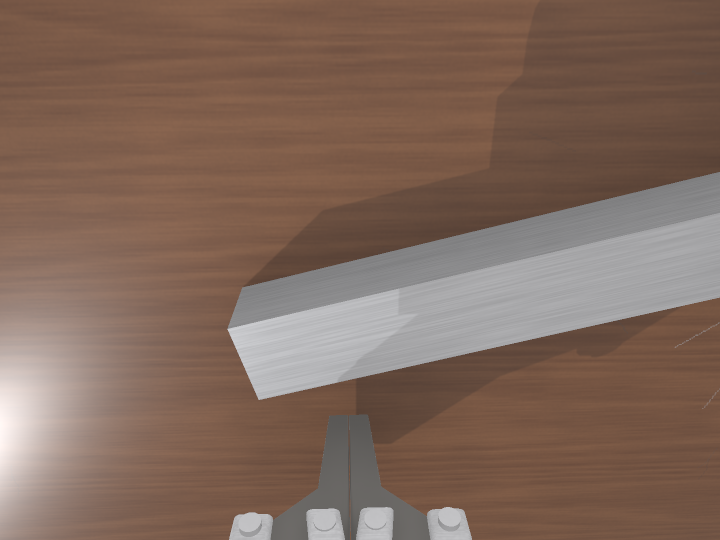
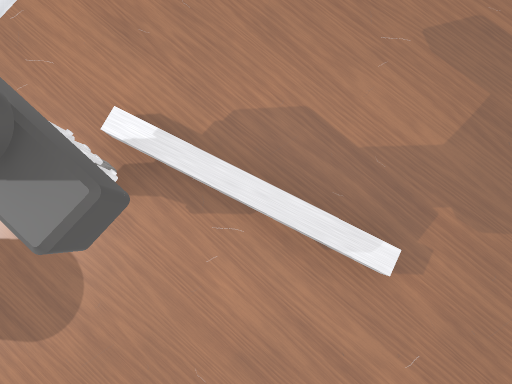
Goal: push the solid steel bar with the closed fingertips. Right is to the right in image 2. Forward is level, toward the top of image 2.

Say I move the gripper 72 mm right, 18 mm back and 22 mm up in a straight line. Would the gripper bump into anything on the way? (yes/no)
no
